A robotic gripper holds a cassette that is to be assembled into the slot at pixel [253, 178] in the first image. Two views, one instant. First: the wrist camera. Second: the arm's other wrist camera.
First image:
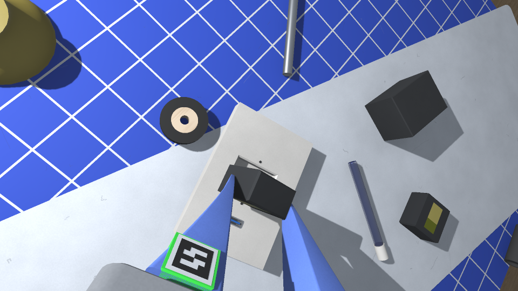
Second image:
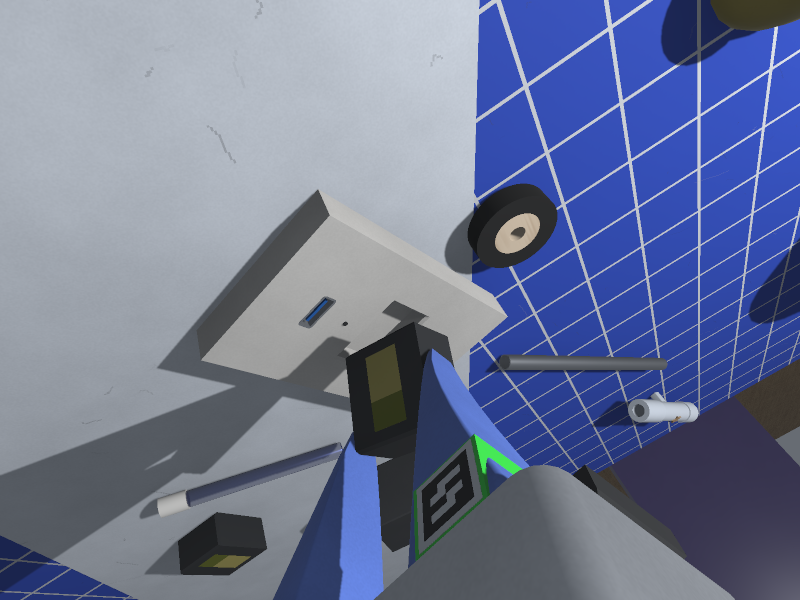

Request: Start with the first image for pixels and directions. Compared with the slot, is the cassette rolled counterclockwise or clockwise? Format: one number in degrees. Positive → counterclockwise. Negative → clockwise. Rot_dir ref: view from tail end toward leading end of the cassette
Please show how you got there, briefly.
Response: Across its leading end, its midline runs from x=236, y=198 to x=246, y=175
Matched to the slot, that would run from x=236, y=198 to x=246, y=175
So it's rolled about 0°
=> 0

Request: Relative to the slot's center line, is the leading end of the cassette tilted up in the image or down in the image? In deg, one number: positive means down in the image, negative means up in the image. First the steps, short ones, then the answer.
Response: Leading end at x=241, y=186
30 mm back along its center line: x=266, y=194
If it were straight, that would be at x=255, y=189
The difference has a component of 3.9 px down in the image
At about 1.64 px/mm, that's 3.9 / 1.64 = 2.4 mm
Its tail end leans asin(2.4 / 30) = 5° that way, so its leading end points up in the image
=> -5

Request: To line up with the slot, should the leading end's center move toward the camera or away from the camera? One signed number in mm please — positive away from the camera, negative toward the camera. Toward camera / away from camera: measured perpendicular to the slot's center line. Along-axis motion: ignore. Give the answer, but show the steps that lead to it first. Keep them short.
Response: The first image: leading end at x=241, y=186, slot at x=253, y=178
The second image: leading end at x=395, y=344, slot at x=382, y=337
Let g be the gap along the axis, d the offset away from the first image's camera, and s the offset downward in the first image
s ≈ 7.3 mm
In the first image it looks -8.0 mm out along the axis: 0.32 g + 0.94 d - 0.05 s = -8.0
In the second image it looks 4.4 mm out along the axis: 0.81 g + 0.45 d - 0.38 s = 4.4
Solving: g = 16.5 mm, d = -13.7 mm
=> 13.7

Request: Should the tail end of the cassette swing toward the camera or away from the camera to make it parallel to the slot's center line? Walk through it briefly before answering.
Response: Leading end at x=241, y=186
30 mm back along its center line: x=266, y=194
If it were straight, that would be at x=255, y=189
The difference has a component of 12.7 px away from the camera
At about 1.51 px/mm, that's 12.7 / 1.51 = 8.4 mm
Its tail end leans asin(8.4 / 30) = 16° that way, so its leading end points toward the camera
=> toward

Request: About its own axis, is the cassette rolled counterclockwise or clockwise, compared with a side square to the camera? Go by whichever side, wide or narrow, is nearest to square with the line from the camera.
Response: clockwise
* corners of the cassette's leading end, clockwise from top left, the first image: x=229, y=166, x=261, y=184, x=252, y=206, x=218, y=189
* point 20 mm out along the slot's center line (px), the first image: x=262, y=178
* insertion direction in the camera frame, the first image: [-0.34, 0.11, 0.93]
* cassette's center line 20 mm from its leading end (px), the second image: x=403, y=395
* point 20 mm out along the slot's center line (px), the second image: x=399, y=375
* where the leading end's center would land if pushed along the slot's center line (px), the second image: x=381, y=313
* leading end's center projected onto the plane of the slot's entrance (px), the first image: x=235, y=185
